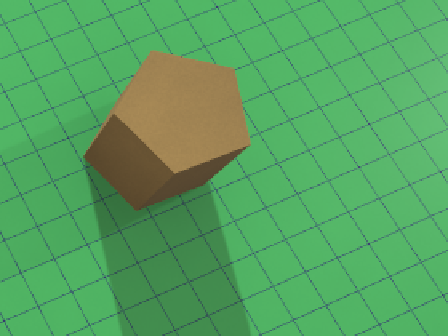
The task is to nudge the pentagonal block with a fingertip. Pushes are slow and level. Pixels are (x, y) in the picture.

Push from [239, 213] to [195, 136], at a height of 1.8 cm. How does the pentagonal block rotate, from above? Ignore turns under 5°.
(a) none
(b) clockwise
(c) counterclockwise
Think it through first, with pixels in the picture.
In the picture, it goes mostly up.
The center of mass is at [164, 132]. Projected to the push's height, it's at [167, 128].
The push's line passes right of the center of mass.
Pushing up, right of the center of mass, turns it counterclockwise.
Answer: c
